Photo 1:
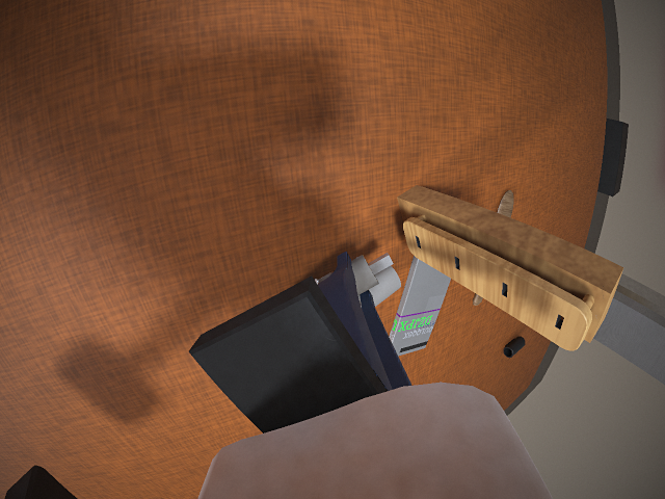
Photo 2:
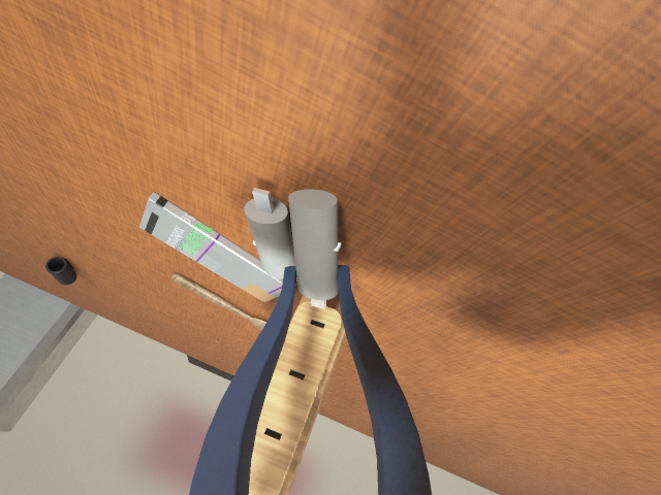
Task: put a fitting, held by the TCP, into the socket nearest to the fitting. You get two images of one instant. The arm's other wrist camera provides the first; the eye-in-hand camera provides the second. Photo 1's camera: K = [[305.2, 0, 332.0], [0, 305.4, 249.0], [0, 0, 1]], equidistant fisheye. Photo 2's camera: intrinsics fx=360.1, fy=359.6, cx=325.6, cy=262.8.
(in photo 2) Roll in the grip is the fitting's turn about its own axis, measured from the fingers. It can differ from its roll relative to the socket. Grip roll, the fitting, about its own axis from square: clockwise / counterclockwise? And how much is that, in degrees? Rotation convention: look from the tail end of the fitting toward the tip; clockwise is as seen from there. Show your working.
Across its tip, its midline runs from [312, 304] to [325, 307]
Square in the fingers, that would run from [311, 306] to [326, 305]
So it's rolled about 23° clockwise
Final answer: Clockwise, 23°
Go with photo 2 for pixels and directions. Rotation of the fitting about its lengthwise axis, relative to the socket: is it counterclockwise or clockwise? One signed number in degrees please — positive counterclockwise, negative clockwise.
-2
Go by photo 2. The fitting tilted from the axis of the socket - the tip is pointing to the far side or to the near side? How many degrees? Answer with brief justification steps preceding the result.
If it were straight, the fitting would be seen about 24° from end-on
It's seen about 44° from end-on
Its tail end leans 44 - 24 = 20° to the far side, so its tip points to the near side
Final answer: Near side, 20°
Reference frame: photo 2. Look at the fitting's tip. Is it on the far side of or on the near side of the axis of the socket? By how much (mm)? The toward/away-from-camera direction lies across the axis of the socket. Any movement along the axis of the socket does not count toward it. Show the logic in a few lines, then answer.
Photo 2: tip at [318, 306], socket at [317, 323]
Photo 1: tip at [390, 258], socket at [418, 242]
Let g be the gap along the axis, d the offset away from photo 2's camera, and s the offset to the right in photo 2
s ≈ 0.9 mm
In photo 2 it looks 8.9 mm out along the axis: 0.37 g + 0.93 d - 0.01 s = 8.9
In photo 1 it looks 17.1 mm out along the axis: 0.88 g + 0.44 d - 0.16 s = 17.1
Solving: g = 18.5 mm, d = 2.2 mm
Final answer: Far side, 2.2 mm
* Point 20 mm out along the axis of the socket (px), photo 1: [391, 261]
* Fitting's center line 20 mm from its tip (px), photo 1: [358, 276]
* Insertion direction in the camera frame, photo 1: [0.82, -0.52, 0.24]
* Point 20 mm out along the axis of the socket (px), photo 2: [317, 309]
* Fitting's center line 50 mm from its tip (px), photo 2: [314, 223]
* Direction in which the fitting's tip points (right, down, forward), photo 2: [0.03, 0.77, 0.64]
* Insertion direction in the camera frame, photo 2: [-0.01, 0.52, 0.86]
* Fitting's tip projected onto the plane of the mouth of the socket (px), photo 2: [319, 319]
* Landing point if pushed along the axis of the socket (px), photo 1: [415, 240]
